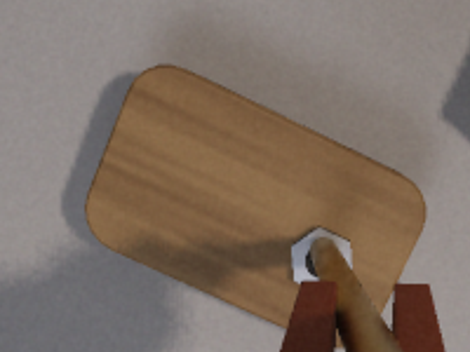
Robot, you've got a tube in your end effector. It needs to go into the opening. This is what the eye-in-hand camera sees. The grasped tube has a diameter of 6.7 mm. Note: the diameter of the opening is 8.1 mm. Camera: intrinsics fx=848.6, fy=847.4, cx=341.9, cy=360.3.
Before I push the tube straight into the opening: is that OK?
No. Swing the tube's rear end 4.3 degrees left, pivoting on its leading end. Move the tube 2.6 mm down in the image. Then guide it straight in.
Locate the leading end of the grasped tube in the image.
[323, 251]
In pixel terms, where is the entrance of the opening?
[322, 261]
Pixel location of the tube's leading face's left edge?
[309, 251]
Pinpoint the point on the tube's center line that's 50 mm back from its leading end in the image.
[341, 288]
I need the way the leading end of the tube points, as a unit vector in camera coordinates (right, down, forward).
[-0.09, -0.26, 0.96]
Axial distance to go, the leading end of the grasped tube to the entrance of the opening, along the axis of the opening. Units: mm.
Unclear when looking along the axis: about 0 to 11 mm. A side view would settle it.
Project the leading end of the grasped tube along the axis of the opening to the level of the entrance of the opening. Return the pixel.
[323, 250]
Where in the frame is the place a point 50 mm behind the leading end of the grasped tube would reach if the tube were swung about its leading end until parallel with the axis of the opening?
[320, 289]
